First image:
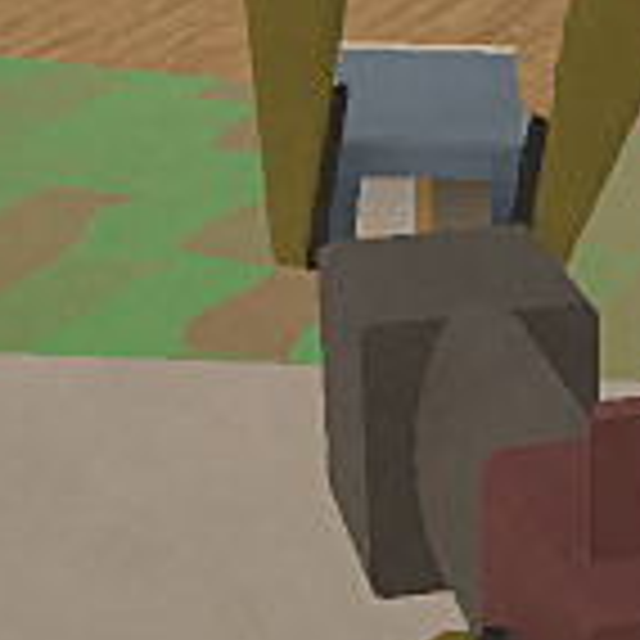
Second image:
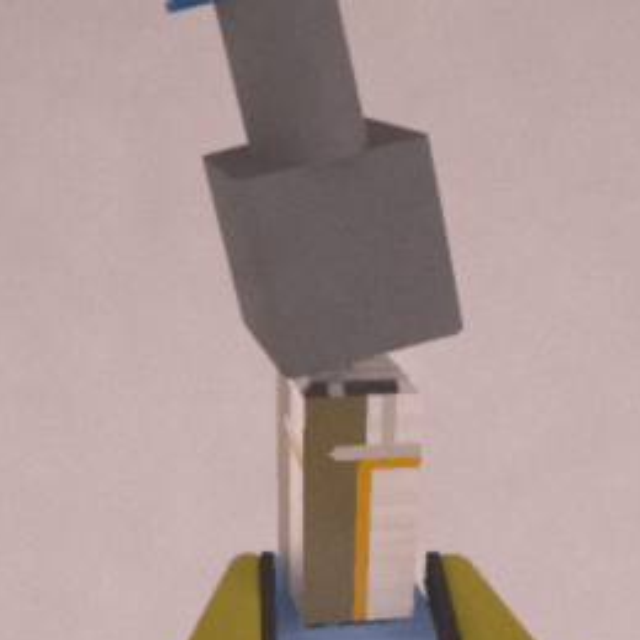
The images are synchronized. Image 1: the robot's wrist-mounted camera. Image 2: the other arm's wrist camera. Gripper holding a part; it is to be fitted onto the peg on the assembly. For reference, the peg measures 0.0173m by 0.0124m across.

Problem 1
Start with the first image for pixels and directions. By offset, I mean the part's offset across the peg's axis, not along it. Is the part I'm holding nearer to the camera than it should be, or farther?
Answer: It's nearer than it should be.
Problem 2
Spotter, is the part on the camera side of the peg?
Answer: Yes
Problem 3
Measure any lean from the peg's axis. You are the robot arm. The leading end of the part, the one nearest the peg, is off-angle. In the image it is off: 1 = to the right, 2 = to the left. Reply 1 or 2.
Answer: 2
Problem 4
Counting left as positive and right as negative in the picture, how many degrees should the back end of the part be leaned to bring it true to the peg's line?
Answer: 12.5°
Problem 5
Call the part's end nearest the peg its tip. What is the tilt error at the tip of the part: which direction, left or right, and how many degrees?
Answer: Left, 12.5°
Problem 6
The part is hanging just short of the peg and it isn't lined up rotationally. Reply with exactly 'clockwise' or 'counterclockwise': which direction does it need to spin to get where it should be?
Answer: clockwise
